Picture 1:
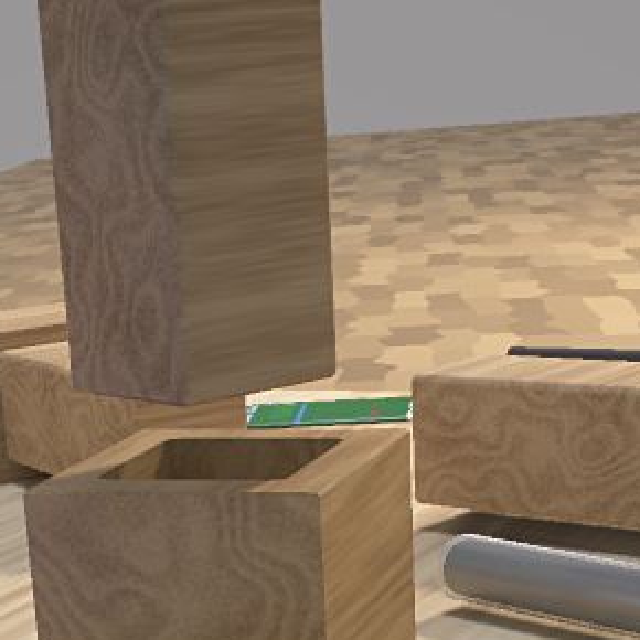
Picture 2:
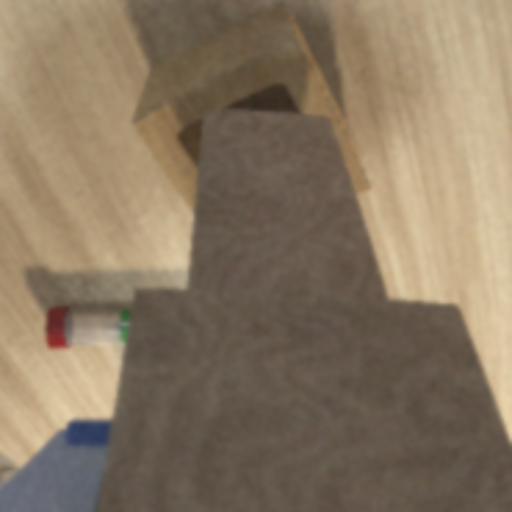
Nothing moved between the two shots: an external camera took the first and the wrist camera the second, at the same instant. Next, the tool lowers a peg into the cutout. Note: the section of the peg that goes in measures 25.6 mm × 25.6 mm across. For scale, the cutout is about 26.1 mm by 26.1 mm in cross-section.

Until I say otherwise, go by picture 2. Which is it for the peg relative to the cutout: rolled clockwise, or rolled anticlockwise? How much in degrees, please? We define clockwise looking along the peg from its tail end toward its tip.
Clockwise, 30.7°
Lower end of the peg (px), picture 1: (203, 383)
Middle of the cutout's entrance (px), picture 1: (222, 458)
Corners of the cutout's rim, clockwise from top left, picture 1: (92, 479), (168, 438), (347, 438), (284, 480)
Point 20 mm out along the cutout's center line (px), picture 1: (212, 302)
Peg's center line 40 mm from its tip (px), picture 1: (181, 54)
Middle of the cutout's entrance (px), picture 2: (255, 154)
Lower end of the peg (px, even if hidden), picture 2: (264, 167)
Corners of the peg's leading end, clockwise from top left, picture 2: (206, 110), (329, 117), (315, 221), (203, 216)
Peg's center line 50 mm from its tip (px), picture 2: (276, 303)
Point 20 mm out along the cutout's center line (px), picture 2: (258, 193)
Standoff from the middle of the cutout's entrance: 9.8 mm
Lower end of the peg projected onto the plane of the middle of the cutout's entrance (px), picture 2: (262, 149)
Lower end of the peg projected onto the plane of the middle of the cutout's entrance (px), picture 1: (208, 458)
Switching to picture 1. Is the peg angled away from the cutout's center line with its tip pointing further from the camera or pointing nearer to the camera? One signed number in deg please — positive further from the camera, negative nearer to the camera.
0.0
